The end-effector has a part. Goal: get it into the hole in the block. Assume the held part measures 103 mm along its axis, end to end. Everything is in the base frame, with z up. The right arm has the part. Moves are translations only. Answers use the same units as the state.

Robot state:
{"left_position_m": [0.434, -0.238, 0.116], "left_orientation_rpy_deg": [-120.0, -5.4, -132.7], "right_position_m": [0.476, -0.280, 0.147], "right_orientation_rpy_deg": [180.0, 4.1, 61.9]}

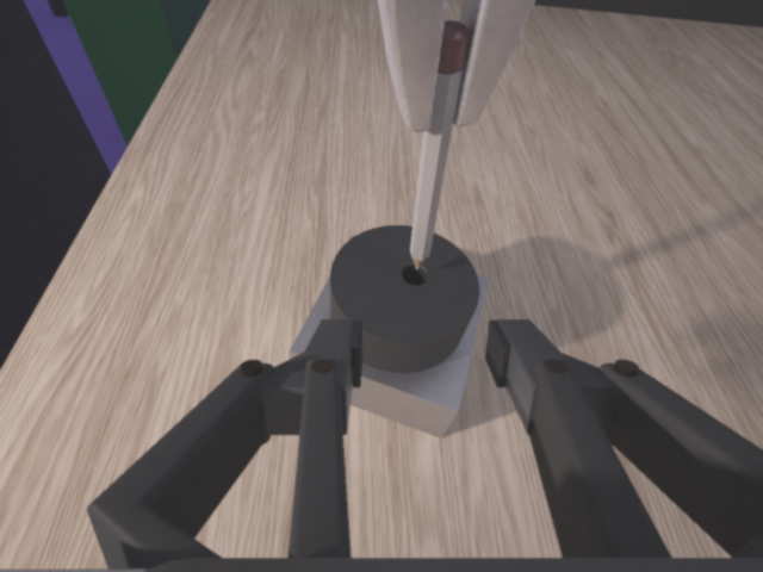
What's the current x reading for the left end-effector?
0.434
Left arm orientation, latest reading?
[-120.0, -5.4, -132.7]
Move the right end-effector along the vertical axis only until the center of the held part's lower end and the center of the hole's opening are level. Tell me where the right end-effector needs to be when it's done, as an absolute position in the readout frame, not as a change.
[0.476, -0.280, 0.142]
